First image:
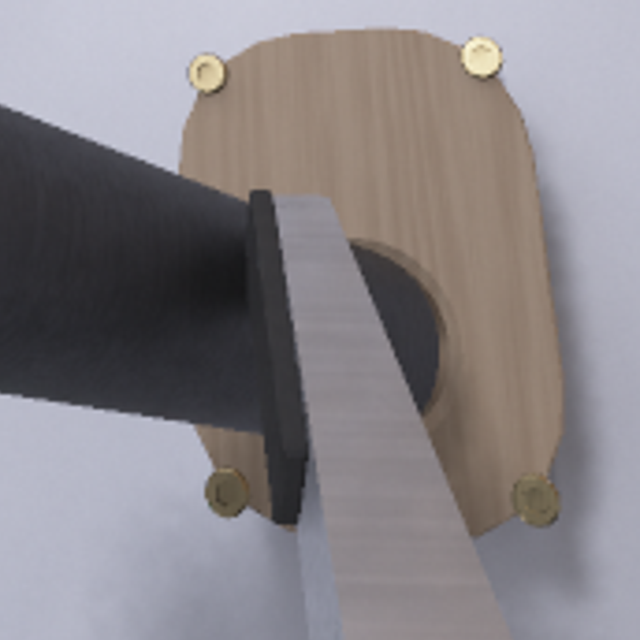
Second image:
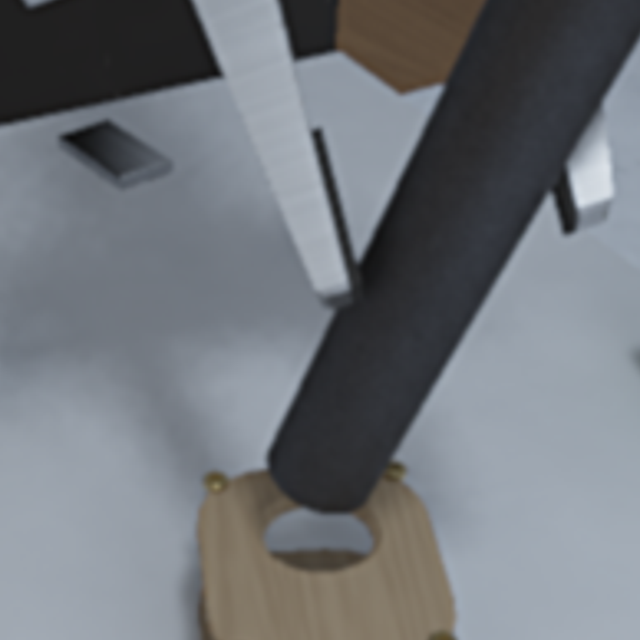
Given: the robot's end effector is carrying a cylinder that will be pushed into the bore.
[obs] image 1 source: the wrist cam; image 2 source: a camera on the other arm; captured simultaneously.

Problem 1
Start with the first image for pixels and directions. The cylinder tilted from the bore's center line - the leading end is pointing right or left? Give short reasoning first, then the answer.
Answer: Leading end at (358, 347)
50 mm back along its center line: (154, 290)
If it were straight, that would be at (298, 362)
The difference has a component of 146.1 px left
At about 9.57 px/mm, that's 146.1 / 9.57 = 15.3 mm
Its rear end leans asin(15.3 / 50) = 18° that way, so its leading end points right
Answer: right
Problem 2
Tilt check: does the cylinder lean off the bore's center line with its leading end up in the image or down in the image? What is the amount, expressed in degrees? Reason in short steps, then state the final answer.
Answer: Leading end at (358, 347)
50 mm back along its center line: (154, 290)
If it were straight, that would be at (298, 362)
The difference has a component of 70.6 px up in the image
At about 10.65 px/mm, that's 70.6 / 10.65 = 6.6 mm
Its rear end leans asin(6.6 / 50) = 8° that way, so its leading end points down in the image
Answer: down, 8°
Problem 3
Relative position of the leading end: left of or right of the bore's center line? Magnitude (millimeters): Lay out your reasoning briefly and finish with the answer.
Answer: Leading end at (358, 347), bore at (360, 344)
Gap along the axis ≈ 14.3 mm
Pushed straight in, it lands at (371, 344)
Its miss has a component of 11.1 px right
Scale that way ≈ 7.21 px/mm
Offset = 11.1 / 7.21 = 1.5 mm
Answer: right, 1.5 mm
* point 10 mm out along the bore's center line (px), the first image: (351, 346)
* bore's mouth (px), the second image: (318, 530)
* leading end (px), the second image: (315, 479)
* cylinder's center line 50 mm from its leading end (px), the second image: (416, 291)
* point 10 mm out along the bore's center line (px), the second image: (321, 494)
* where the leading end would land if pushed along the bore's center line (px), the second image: (312, 531)
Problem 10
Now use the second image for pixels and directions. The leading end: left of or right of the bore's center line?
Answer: left
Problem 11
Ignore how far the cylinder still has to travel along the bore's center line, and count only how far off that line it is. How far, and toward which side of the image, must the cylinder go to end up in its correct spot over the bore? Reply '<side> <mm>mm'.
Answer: right 1.5mm
